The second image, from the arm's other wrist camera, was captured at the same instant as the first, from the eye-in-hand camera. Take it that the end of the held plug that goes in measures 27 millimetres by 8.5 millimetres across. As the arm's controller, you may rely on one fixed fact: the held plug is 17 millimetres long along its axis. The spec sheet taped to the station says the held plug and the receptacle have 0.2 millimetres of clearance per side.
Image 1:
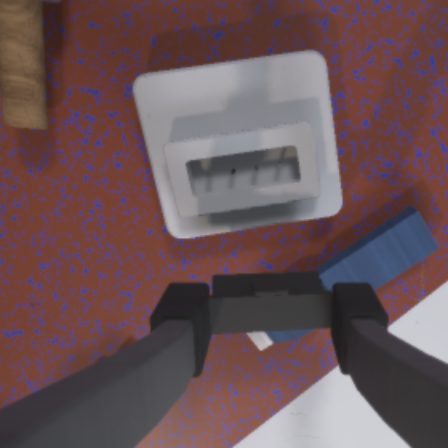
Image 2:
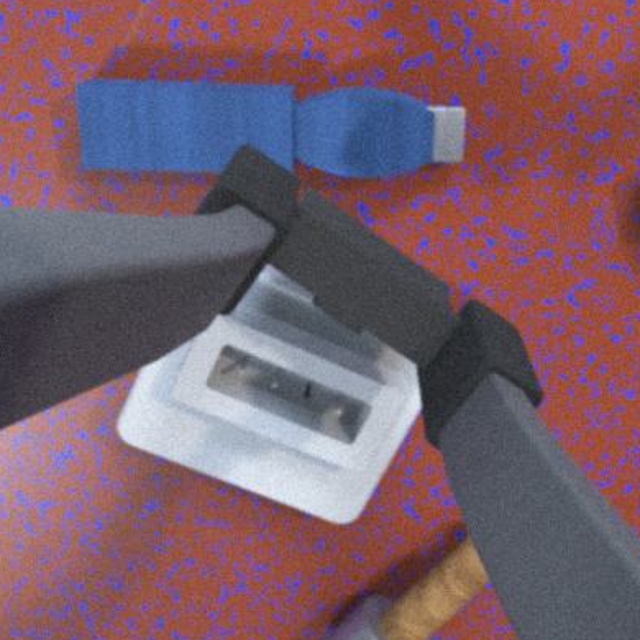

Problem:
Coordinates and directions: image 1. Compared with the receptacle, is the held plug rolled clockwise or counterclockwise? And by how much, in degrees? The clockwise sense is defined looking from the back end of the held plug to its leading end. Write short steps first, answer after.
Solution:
Across its leading end, its midline runs from (212,290) to (315,286)
Matched to the receptacle, that would run from (213,297) to (315,278)
So it's rolled about 9° clockwise
Answer: 9° clockwise

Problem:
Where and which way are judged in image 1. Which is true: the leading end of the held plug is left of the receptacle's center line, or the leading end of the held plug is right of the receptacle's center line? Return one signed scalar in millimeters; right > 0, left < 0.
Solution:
4.0

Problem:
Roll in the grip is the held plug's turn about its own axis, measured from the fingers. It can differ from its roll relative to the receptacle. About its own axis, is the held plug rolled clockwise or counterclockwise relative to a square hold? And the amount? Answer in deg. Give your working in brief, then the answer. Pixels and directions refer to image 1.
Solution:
Across its leading end, its midline runs from (212,290) to (315,286)
Square in the fingers, that would run from (212,290) to (315,286)
So it's rolled about 0°
Answer: 0°

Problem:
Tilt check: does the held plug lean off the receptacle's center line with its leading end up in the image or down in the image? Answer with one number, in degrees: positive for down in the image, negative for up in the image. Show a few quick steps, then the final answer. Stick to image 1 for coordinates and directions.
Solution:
Leading end at (265,288)
10 mm back along its center line: (269,302)
If it were straight, that would be at (265,301)
The difference has a component of 1.9 px down in the image
At about 3.86 px/mm, that's 1.9 / 3.86 = 0.5 mm
Its back end leans asin(0.5 / 10) = 3° that way, so its leading end points up in the image
Answer: -3

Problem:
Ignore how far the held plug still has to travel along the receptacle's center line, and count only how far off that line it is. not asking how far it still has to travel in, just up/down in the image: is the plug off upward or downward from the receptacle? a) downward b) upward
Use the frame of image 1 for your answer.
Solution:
a

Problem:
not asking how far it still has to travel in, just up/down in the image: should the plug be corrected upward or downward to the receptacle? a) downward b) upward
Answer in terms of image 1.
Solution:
b

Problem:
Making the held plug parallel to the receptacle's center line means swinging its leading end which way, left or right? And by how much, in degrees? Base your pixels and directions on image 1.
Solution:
5° right

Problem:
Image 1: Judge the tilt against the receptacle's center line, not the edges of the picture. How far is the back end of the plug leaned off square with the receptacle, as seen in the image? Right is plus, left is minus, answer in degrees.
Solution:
5°

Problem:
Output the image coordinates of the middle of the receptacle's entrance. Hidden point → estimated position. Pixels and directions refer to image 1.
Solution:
(244,171)

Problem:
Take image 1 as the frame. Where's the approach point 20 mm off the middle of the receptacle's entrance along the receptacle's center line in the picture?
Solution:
(240,182)

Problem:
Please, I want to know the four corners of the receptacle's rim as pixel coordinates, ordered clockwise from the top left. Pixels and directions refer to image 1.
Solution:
(184,161), (296,144), (301,181), (193,198)

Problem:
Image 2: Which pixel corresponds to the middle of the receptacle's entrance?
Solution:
(290,396)

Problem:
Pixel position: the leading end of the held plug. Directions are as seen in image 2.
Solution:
(365,258)

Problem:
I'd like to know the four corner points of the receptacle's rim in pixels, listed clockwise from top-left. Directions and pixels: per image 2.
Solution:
(224,342), (374,405), (351,446), (203,386)

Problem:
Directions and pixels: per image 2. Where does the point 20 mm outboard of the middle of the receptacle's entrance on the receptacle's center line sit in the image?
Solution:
(279,460)

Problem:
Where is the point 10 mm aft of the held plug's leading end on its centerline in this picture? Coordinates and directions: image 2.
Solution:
(362,275)

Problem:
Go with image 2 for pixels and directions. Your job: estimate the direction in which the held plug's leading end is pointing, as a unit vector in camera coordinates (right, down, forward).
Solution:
[-0.03, -0.28, 0.96]

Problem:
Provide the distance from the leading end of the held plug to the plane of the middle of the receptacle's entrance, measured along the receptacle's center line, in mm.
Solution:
4.3

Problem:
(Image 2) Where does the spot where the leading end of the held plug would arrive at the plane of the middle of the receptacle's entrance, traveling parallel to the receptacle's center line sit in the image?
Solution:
(365,249)

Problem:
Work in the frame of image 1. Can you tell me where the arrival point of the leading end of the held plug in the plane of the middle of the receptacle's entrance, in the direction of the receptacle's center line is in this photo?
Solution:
(265,283)

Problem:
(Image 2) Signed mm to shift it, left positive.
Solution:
9.8 mm

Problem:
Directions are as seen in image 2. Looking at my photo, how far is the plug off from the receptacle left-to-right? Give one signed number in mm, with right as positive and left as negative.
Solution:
+9.8 mm
